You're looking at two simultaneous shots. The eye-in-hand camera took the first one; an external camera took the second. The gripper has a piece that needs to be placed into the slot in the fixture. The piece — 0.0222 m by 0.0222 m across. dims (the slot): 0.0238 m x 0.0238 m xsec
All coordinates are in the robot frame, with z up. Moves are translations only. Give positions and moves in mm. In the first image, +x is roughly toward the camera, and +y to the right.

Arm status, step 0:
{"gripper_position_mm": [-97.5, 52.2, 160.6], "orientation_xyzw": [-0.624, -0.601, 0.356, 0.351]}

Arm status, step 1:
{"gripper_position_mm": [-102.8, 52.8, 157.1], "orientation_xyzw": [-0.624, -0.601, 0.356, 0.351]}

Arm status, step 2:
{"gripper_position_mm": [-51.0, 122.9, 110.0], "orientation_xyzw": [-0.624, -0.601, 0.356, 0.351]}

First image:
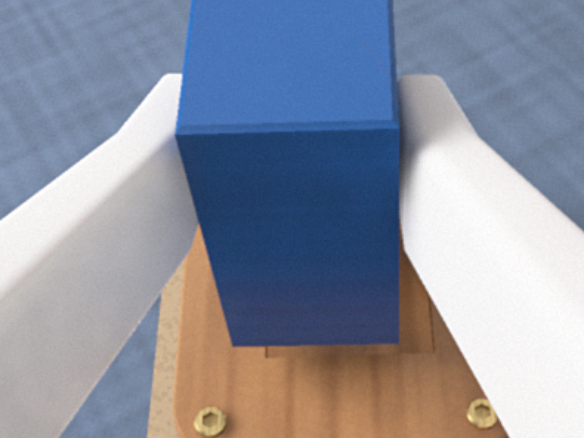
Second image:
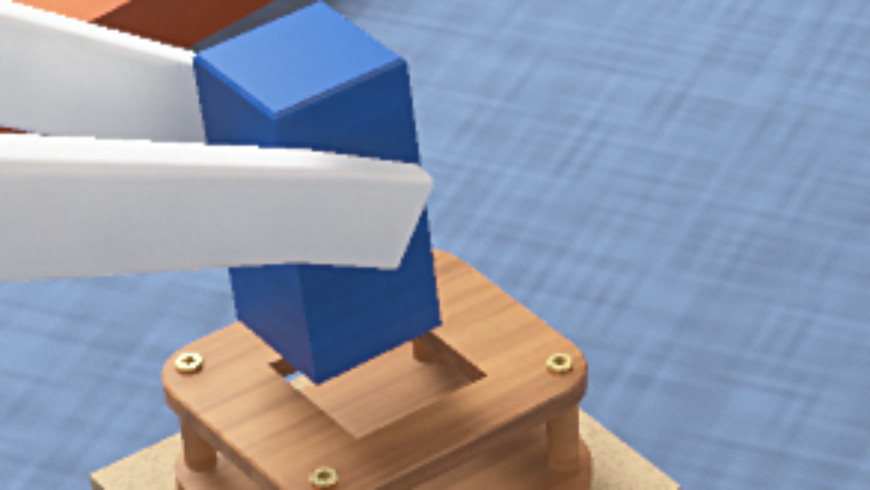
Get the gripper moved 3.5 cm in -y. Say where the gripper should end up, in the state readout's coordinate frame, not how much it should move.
[-51.0, 87.9, 110.0]
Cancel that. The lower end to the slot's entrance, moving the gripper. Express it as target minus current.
[-3.2, 4.3, -7.5]
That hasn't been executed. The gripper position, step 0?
[-97.5, 52.2, 160.6]
